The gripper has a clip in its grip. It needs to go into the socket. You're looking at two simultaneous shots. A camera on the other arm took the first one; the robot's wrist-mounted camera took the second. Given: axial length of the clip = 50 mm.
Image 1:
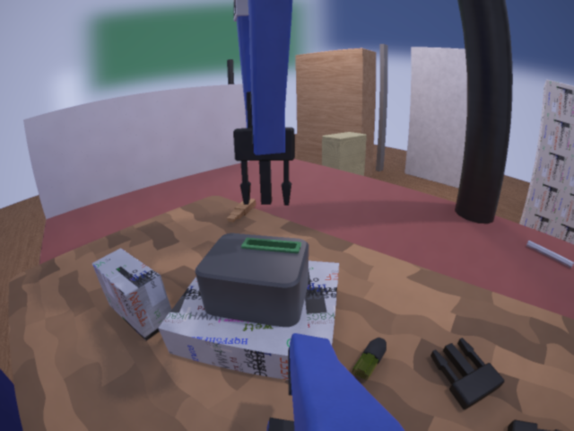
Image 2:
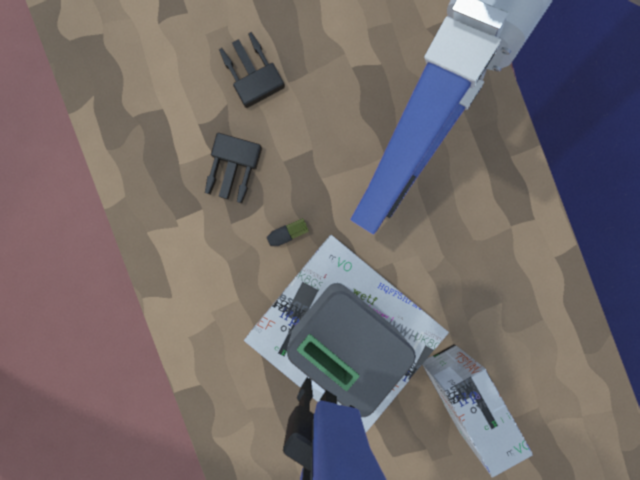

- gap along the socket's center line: 28 mm
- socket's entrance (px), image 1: (271, 244)
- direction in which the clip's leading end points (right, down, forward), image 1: [0.01, 0.91, 0.42]
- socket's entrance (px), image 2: (328, 363)
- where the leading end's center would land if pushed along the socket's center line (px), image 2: (326, 372)
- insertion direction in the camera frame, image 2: [0.00, 0.00, 1.00]
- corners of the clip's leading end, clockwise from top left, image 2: (306, 376), (355, 407), (349, 417), (300, 386)
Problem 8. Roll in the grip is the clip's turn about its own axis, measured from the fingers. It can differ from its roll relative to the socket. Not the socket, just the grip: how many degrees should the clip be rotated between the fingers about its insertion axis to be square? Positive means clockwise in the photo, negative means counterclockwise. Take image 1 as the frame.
-20°
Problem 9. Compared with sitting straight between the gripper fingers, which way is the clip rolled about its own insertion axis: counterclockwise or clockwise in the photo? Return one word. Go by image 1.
clockwise
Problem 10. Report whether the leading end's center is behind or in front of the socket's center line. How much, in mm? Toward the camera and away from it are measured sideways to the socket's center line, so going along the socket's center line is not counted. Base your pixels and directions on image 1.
6 mm behind
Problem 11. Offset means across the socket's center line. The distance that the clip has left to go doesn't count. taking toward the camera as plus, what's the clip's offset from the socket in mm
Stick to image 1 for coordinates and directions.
-6 mm
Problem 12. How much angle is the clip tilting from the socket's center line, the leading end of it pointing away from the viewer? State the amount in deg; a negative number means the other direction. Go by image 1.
0
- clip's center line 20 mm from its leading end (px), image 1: (265, 174)
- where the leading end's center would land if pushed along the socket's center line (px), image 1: (268, 240)
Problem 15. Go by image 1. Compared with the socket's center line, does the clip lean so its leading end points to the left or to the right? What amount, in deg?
1° left
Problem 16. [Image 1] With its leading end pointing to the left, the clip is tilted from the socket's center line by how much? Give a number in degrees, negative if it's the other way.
1
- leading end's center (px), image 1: (266, 203)
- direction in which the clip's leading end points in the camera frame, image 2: [0.01, 0.01, 1.00]
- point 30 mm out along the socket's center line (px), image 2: (330, 388)
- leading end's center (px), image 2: (328, 397)
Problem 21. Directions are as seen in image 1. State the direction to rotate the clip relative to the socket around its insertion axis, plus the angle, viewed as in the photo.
clockwise, 7°
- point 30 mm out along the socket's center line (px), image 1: (268, 203)
